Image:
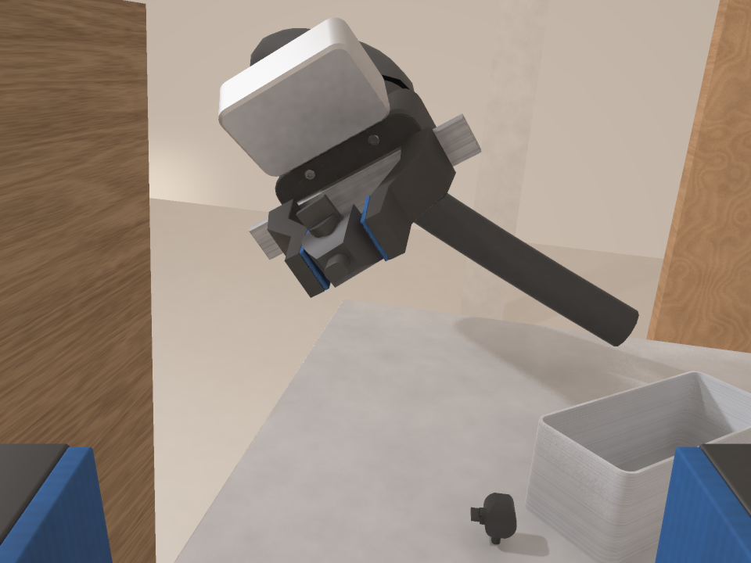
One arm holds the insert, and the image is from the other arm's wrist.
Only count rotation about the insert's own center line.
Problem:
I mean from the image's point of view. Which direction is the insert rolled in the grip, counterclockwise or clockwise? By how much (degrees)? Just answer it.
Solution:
5 deg counterclockwise

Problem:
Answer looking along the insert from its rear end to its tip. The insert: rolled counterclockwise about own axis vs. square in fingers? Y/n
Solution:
No

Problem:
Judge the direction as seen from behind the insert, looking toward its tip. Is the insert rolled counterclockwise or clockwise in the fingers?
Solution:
Clockwise
